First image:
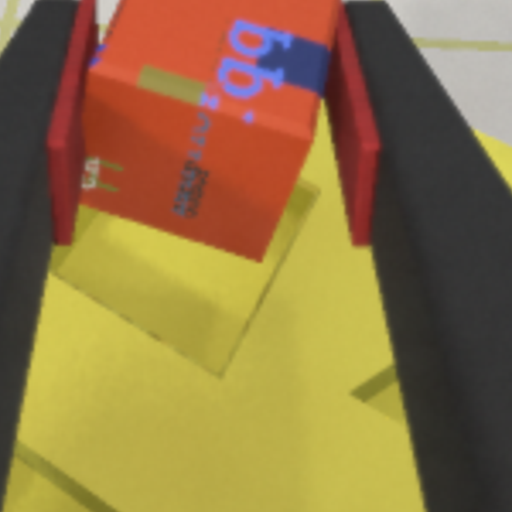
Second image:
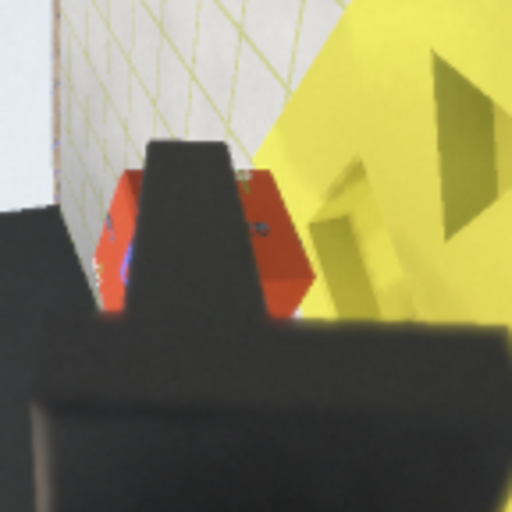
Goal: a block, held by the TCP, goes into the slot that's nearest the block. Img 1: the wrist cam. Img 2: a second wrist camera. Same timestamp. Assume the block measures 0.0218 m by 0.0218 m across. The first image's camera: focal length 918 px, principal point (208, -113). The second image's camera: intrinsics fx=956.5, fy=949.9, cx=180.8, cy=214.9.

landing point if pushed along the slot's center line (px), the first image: (188, 210)
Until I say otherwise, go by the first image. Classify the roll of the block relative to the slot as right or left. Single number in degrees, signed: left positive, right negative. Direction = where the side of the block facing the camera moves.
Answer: -16
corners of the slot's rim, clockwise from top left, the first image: (149, 104), (315, 190), (218, 370), (36, 257)
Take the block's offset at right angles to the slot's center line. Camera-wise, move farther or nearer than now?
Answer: Nearer
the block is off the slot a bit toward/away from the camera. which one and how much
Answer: away, 1.7 mm
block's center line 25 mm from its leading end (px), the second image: (123, 271)
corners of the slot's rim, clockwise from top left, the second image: (358, 157), (414, 311), (347, 360), (302, 224)
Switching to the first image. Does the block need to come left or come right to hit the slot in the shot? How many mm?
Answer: Left, 1.1 mm
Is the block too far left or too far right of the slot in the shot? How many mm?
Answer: Right, 1.1 mm
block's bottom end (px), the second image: (272, 265)
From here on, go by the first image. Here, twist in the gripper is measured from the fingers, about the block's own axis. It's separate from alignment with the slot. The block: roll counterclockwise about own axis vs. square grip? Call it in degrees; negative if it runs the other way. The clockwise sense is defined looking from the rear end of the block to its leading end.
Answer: -14
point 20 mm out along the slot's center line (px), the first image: (181, 137)
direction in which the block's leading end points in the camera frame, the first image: [-0.16, 0.74, 0.66]
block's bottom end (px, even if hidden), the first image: (190, 153)
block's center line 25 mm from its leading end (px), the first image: (226, 18)
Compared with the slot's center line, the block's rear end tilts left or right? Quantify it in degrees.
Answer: right, 8 deg
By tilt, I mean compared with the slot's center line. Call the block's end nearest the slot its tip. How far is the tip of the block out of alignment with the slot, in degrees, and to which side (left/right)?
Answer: 8 degrees, left
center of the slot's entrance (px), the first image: (180, 223)
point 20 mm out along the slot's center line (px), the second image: (239, 283)
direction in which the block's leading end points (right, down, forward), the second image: [0.93, -0.02, 0.37]
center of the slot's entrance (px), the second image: (352, 263)
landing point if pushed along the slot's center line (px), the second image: (348, 252)
